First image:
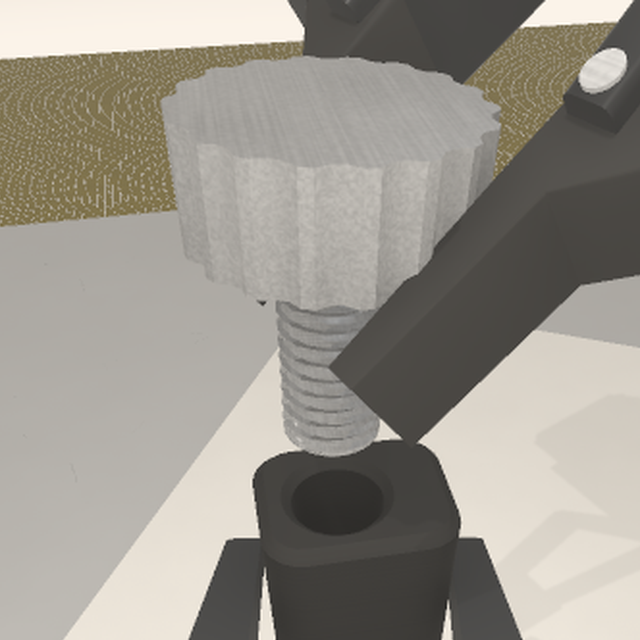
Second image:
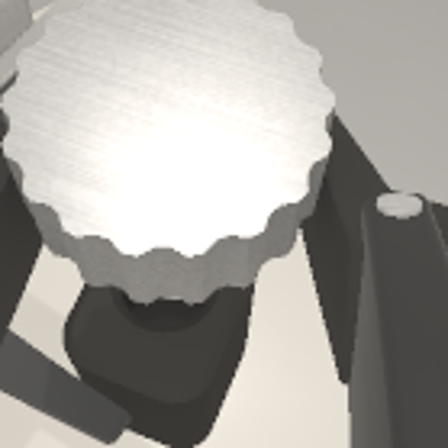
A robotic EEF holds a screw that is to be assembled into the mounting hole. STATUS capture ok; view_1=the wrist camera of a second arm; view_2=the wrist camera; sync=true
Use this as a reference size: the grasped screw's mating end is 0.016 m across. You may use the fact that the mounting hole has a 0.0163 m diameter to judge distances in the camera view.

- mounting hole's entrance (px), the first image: [337, 494]
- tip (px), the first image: [331, 427]
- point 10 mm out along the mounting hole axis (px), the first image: [336, 449]
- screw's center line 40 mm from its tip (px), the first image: [332, 157]
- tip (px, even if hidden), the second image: [178, 257]
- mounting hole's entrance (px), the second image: [165, 281]
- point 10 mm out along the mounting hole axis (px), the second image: [162, 257]
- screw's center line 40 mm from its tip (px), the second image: [168, 126]
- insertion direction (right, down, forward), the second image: [0.00, 0.61, 0.79]
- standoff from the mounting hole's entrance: 12.3 mm
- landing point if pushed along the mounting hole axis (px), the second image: [180, 286]
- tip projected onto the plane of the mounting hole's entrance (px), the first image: [333, 482]
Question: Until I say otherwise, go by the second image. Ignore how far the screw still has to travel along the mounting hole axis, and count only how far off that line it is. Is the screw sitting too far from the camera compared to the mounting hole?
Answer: No
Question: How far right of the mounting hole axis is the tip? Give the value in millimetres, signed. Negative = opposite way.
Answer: 2.7
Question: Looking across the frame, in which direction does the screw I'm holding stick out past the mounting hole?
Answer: To the right.
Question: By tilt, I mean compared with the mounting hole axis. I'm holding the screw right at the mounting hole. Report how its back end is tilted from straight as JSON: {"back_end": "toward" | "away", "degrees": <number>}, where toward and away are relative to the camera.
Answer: {"back_end": "toward", "degrees": 2}
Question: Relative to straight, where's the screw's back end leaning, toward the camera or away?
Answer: It's leaning toward the camera.
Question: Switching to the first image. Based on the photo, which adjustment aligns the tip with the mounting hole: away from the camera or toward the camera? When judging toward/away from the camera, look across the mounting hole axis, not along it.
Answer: toward
